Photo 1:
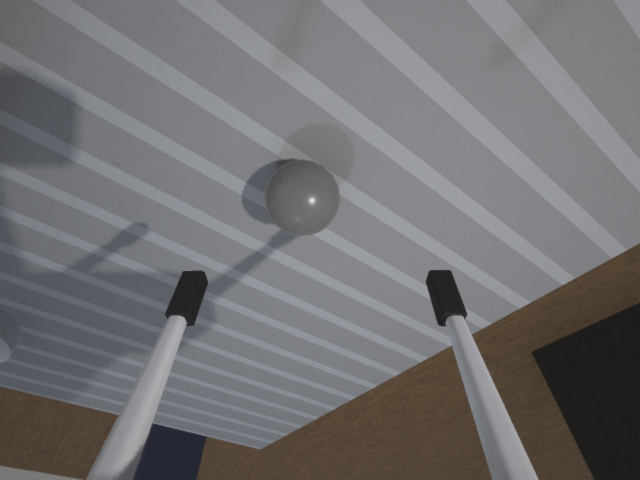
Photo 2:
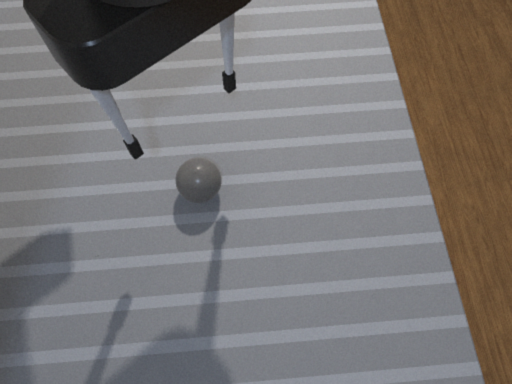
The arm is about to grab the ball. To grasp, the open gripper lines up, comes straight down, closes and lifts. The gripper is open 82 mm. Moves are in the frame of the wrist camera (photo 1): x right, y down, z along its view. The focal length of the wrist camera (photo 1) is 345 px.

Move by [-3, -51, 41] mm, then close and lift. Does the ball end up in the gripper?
No.

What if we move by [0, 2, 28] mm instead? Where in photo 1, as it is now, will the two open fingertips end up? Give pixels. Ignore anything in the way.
[226, 274] and [407, 274]

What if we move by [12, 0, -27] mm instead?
[218, 286] and [498, 285]

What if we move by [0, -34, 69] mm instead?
[246, 204] and [389, 203]

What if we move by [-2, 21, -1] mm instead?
[200, 332] and [421, 332]

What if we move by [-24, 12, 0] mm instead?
[142, 308] and [360, 308]

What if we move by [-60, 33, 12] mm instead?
[69, 353] and [268, 353]

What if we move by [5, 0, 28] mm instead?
[237, 269] and [417, 268]

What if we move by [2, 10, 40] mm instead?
[237, 287] and [405, 287]
